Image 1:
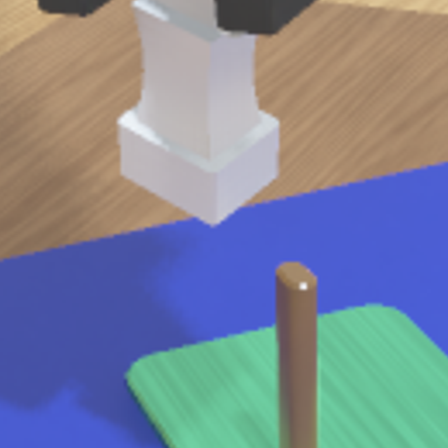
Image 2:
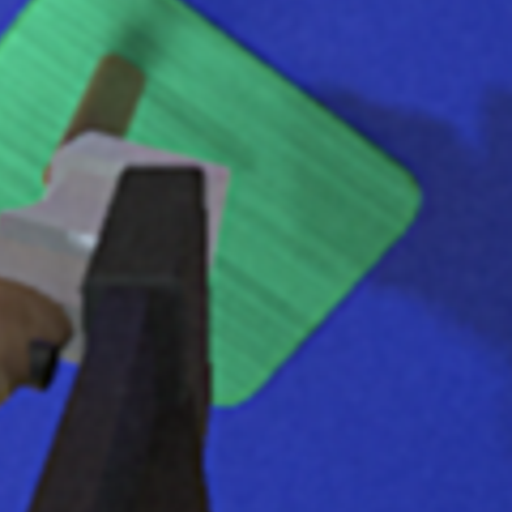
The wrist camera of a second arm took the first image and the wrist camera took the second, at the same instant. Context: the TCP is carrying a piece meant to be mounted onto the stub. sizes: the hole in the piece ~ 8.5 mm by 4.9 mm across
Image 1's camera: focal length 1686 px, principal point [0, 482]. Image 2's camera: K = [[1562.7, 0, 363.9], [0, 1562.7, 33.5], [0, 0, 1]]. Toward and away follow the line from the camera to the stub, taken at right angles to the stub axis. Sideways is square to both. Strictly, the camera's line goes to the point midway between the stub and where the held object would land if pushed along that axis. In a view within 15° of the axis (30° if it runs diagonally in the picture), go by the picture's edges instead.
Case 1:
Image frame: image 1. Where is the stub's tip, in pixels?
[296, 272]
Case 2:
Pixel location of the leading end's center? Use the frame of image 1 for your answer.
[198, 175]
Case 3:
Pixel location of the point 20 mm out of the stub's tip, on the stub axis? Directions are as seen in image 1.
[294, 140]
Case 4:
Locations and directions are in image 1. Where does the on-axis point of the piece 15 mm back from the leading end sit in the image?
[198, 86]
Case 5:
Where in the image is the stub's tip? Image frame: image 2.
[72, 189]
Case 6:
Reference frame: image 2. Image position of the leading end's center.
[147, 206]
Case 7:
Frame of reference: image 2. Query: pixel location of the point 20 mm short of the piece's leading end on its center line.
[82, 256]
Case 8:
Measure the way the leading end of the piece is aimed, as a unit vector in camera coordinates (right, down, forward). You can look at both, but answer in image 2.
[0.19, -0.14, 0.97]
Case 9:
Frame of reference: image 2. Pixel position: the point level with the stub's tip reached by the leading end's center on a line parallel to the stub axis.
[165, 149]
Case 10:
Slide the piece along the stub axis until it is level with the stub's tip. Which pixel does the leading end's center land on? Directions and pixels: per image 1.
[203, 273]
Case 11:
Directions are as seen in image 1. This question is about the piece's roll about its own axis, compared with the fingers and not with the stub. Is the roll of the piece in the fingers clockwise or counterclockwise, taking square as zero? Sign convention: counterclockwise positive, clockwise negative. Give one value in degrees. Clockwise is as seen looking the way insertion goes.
-12
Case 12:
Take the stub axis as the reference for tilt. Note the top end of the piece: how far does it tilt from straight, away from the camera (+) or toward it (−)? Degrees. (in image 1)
-16°
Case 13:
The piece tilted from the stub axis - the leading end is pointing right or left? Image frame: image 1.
left
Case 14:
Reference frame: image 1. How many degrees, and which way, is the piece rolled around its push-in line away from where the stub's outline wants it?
28° counterclockwise.
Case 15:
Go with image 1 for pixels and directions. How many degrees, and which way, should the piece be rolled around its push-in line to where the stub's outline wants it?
28° clockwise.
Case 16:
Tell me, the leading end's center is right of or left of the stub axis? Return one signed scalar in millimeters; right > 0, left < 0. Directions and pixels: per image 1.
-13
